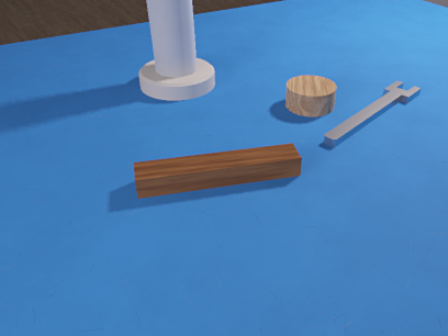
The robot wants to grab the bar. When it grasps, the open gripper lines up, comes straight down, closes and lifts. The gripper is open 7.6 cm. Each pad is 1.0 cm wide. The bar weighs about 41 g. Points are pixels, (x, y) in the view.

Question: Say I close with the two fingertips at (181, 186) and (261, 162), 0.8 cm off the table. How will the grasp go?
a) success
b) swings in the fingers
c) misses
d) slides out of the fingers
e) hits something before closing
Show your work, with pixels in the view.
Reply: Way in: a finger hits the bar at (263, 149).
Answer: e
